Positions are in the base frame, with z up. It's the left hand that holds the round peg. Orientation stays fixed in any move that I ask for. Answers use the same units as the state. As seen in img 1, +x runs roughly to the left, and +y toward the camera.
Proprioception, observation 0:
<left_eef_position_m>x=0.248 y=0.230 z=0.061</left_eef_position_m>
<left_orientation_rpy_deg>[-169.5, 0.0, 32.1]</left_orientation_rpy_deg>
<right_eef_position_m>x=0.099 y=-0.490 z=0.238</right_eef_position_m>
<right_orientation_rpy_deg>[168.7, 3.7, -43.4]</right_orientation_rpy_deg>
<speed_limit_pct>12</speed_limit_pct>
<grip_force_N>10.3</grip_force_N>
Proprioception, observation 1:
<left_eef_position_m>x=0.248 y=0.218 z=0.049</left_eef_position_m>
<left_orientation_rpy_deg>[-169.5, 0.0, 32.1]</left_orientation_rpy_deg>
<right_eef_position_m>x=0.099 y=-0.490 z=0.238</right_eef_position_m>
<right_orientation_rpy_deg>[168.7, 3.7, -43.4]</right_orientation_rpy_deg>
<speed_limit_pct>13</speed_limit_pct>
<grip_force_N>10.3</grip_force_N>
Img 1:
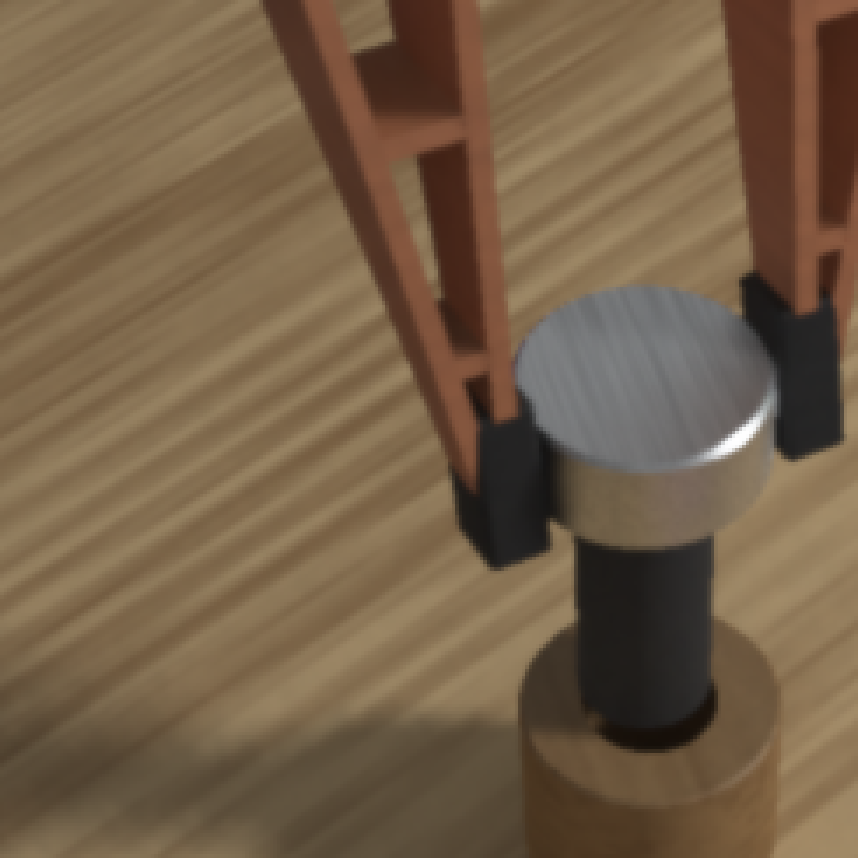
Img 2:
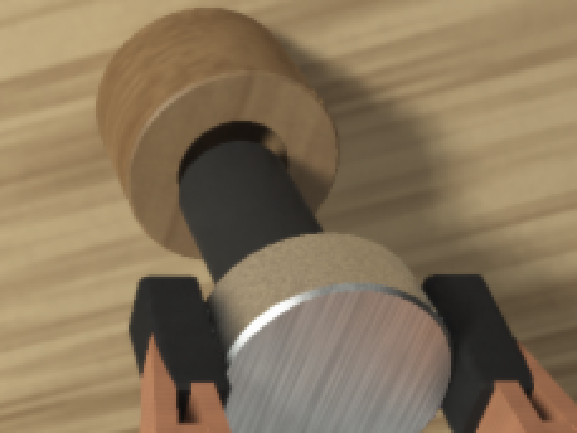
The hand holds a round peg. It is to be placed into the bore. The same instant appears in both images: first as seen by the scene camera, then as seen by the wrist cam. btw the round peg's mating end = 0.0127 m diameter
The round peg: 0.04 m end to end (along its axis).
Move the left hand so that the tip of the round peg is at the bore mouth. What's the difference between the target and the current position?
x=-0.001 y=0.002 z=-0.002
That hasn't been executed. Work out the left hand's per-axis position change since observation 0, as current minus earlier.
x=0.000 y=-0.012 z=-0.012
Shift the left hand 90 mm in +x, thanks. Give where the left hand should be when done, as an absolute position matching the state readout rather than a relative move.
x=0.338 y=0.218 z=0.049
